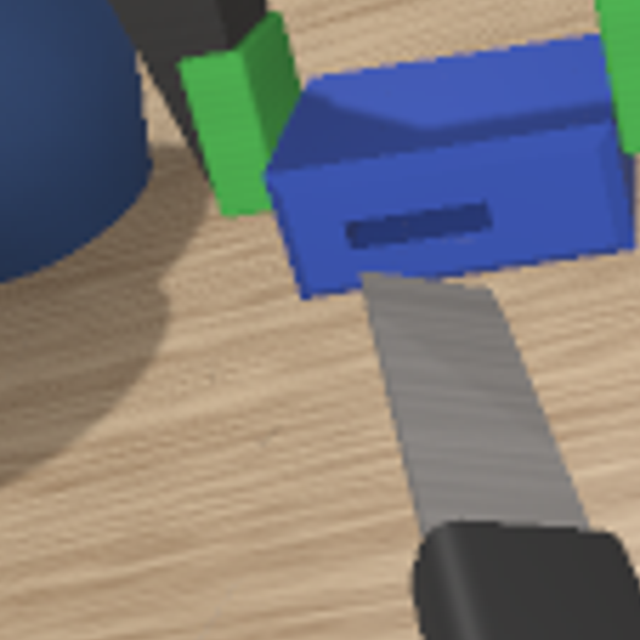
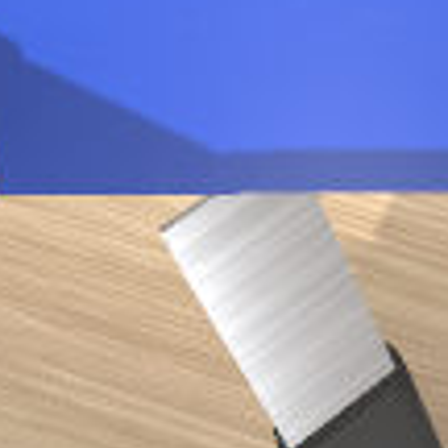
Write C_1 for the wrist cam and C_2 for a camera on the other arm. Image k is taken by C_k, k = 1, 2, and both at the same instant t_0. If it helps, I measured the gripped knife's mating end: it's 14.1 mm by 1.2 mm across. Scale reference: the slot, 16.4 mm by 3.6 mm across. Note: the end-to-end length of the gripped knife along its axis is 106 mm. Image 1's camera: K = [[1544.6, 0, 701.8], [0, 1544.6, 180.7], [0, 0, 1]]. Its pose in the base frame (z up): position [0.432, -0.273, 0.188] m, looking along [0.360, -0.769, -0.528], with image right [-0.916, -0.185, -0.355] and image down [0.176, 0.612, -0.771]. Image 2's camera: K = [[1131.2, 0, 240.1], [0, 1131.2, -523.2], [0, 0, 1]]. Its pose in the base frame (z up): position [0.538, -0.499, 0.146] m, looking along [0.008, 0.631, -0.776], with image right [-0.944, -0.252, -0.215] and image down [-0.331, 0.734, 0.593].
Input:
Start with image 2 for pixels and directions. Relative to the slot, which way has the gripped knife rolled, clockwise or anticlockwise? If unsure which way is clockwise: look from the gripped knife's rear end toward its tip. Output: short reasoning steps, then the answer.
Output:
Across its tip, its midline runs from [160, 230] to [290, 140]
Matched to the slot, that would run from [154, 196] to [299, 173]
So it's rolled about 26° clockwise
Final answer: clockwise

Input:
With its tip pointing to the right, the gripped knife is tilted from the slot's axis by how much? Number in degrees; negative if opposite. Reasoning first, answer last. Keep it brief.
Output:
Tip at [226, 184]
50 mm back along its center line: [346, 413]
If it were straight, that would be at [228, 420]
The difference has a component of 116.6 px to the right
At about 8.77 px/mm, that's 116.6 / 8.77 = 13.3 mm
Its rear end leans asin(13.3 / 50) = 15° that way, so its tip points to the left
Final answer: -15

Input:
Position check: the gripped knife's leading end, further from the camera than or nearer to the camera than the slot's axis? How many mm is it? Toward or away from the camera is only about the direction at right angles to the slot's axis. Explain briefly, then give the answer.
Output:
Image 2: tip at [226, 184], slot at [197, 105]
Image 1: tip at [426, 282], slot at [418, 226]
Let g be the gap along the axis, d the offset away from image 2's camera, and s the offset to the right in image 2
s ≈ 2.5 mm
In image 2 it looks 6.5 mm out along the axis: 0.5 g - 0.86 d + 0.02 s = 6.5
In image 1 it looks 5.5 mm out along the axis: 0.49 g + 0.8 d - 0.35 s = 5.5
Solving: g = 13.0 mm, d = 0.0 mm
Final answer: 0.0 mm

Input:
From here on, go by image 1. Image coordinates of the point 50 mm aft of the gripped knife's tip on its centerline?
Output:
[521, 574]

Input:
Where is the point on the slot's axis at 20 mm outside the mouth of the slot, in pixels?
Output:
[393, 320]

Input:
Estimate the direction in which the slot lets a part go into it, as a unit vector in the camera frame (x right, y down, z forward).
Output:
[-0.04, -0.45, 0.89]

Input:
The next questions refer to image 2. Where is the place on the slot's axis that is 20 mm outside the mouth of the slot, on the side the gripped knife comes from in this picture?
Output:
[201, 226]

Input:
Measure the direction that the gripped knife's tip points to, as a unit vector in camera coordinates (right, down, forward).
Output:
[-0.27, -0.83, -0.49]

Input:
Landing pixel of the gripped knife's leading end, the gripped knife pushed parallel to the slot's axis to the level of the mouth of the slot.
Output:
[225, 103]

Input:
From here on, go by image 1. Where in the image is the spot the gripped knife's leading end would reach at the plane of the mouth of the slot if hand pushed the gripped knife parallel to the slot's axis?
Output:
[440, 223]
